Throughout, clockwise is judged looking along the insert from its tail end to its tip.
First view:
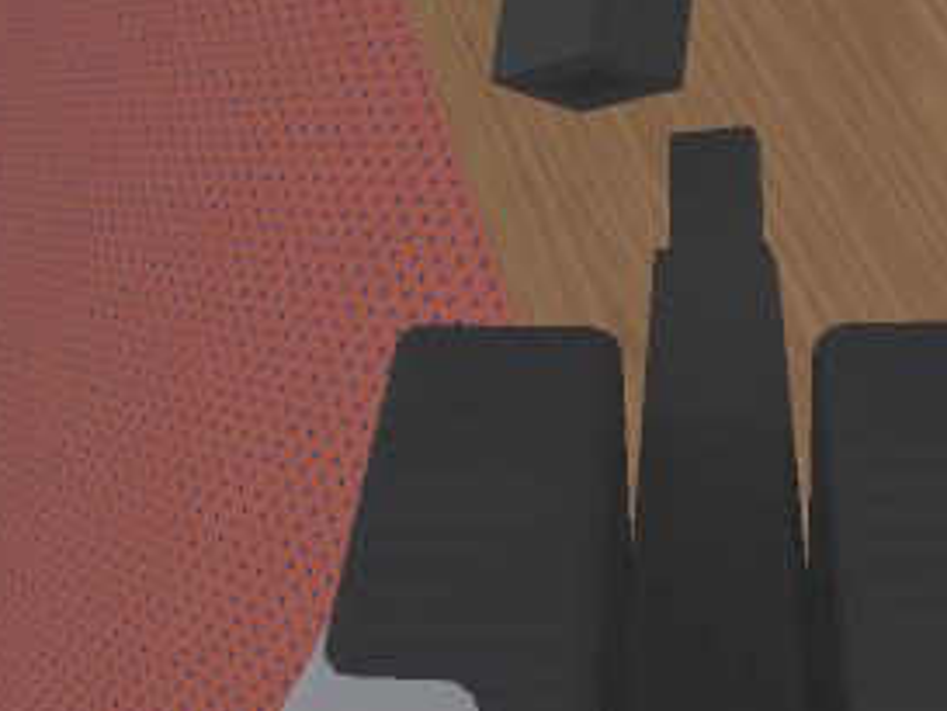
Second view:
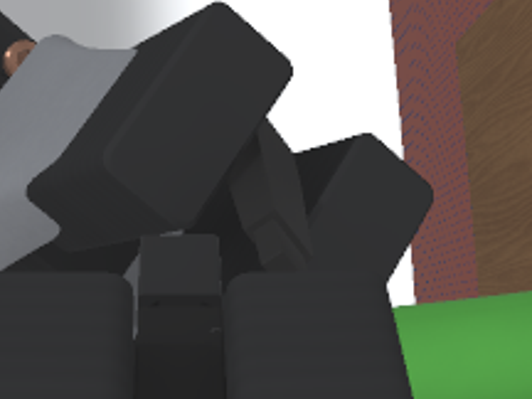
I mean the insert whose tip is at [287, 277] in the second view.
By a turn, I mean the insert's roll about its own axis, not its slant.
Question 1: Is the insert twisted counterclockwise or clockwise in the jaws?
counterclockwise
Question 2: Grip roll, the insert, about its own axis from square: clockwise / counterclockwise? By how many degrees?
counterclockwise, 11.7°
